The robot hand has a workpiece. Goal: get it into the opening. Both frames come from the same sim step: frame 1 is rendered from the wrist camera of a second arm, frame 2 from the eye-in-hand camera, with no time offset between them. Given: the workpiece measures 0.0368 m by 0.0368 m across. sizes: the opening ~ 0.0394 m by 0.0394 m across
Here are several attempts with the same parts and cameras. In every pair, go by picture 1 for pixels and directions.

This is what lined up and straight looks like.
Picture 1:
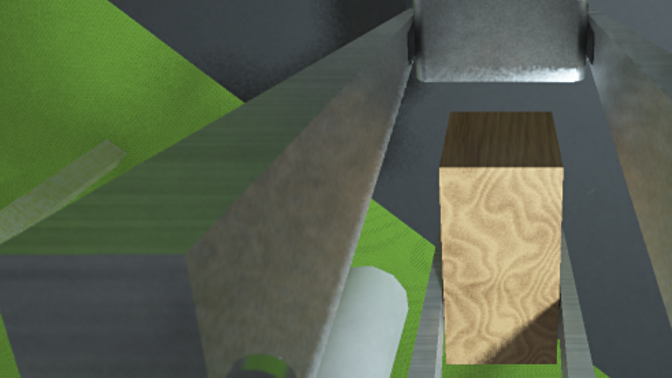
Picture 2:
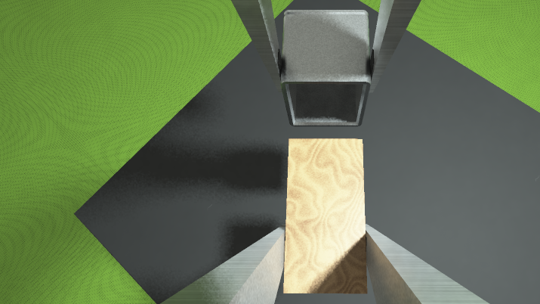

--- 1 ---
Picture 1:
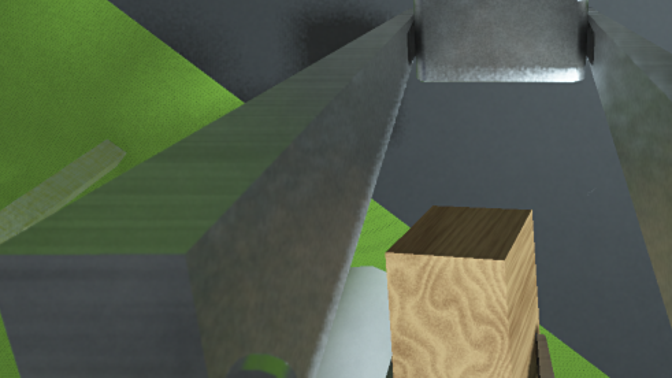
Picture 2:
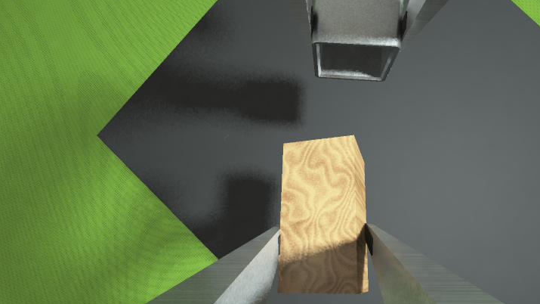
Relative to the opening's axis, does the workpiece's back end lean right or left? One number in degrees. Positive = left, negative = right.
-3
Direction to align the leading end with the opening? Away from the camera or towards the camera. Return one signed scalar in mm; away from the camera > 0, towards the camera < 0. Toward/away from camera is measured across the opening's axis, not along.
11.4
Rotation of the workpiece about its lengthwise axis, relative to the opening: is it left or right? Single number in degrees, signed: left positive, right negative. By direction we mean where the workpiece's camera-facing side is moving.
15
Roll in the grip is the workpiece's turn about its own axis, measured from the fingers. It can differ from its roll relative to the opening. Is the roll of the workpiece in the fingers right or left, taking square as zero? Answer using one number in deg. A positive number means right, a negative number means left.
-15
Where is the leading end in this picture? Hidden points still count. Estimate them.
(464, 229)
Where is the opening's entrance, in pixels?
(500, 52)

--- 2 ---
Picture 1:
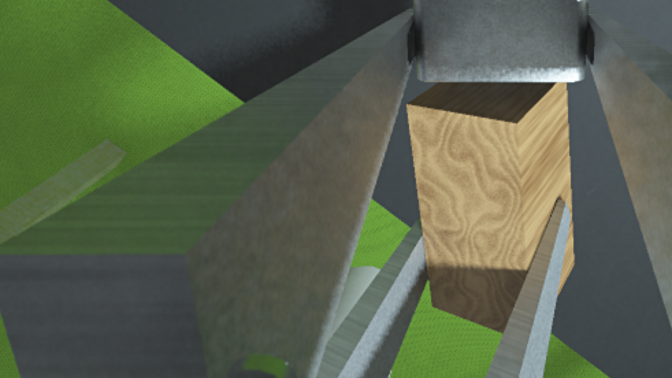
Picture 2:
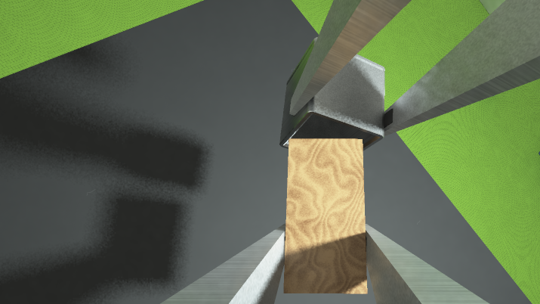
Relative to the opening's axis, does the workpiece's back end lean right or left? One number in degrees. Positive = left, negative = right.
-4
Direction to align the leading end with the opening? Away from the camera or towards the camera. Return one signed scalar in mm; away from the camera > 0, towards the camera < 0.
4.0
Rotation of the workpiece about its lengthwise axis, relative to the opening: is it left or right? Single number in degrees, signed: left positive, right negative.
27
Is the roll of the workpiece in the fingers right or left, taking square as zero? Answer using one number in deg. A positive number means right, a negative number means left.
0
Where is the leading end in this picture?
(489, 88)
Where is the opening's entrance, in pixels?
(500, 52)
